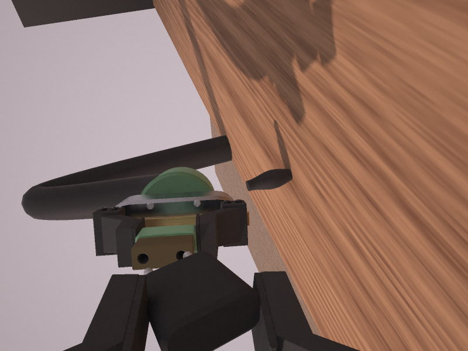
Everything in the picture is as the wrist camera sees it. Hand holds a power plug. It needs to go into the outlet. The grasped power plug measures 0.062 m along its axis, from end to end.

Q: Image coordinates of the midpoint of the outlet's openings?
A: (162, 257)
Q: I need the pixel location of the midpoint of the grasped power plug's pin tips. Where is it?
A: (168, 263)
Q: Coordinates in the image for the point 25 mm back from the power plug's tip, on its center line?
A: (182, 283)
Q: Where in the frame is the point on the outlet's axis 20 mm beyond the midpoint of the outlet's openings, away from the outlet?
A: (157, 272)
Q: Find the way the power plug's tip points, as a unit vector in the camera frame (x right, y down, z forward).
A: [-0.41, -0.07, 0.91]
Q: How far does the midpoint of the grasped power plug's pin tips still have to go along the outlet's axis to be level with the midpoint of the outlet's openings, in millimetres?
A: 12 mm
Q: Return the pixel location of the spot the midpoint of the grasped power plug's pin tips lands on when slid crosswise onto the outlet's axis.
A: (159, 265)
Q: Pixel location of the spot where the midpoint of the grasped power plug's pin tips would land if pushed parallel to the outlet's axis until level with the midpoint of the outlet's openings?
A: (170, 255)
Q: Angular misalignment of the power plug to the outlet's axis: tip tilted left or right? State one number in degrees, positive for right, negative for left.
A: -18
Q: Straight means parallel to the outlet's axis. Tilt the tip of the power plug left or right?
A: Right
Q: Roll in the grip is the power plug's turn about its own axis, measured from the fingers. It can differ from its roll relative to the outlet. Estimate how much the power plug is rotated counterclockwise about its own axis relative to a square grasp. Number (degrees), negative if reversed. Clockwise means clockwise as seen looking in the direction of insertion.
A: 17
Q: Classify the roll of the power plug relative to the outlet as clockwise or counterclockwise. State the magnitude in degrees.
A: counterclockwise, 13 deg
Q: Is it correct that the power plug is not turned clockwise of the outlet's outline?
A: Yes
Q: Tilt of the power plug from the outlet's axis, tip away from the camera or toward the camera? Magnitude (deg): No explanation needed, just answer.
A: away, 6 deg
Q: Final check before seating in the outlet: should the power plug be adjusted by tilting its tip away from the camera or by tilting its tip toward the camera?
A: It should be adjusted by tilting its tip 6° toward the camera.
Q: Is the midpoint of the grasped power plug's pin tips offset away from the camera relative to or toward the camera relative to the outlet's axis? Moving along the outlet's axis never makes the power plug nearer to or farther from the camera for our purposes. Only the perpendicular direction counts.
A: toward
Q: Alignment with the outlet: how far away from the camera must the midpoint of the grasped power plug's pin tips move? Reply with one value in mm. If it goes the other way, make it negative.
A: 2
